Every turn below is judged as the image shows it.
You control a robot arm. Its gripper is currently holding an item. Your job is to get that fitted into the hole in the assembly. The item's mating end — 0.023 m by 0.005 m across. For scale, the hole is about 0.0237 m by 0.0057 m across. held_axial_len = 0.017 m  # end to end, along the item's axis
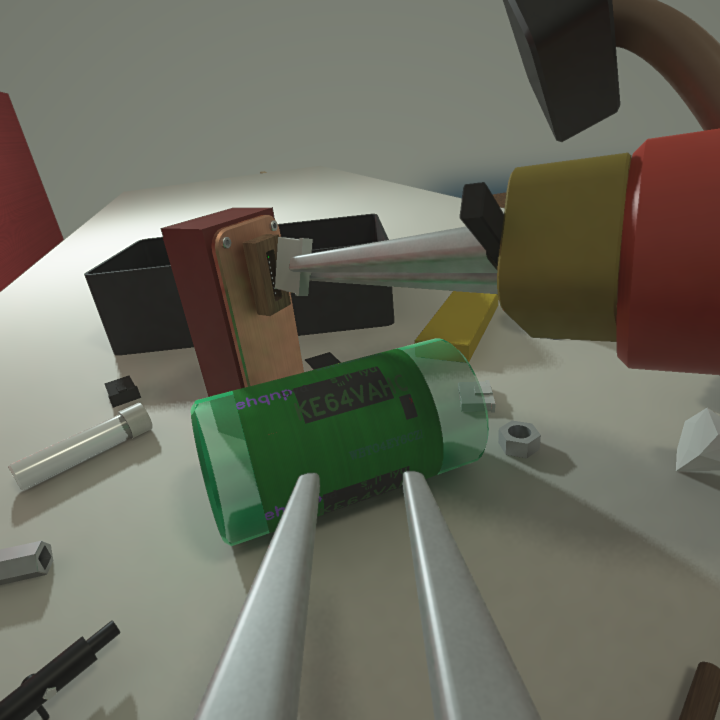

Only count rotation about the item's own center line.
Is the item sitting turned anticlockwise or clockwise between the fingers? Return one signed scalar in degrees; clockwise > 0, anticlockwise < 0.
-18
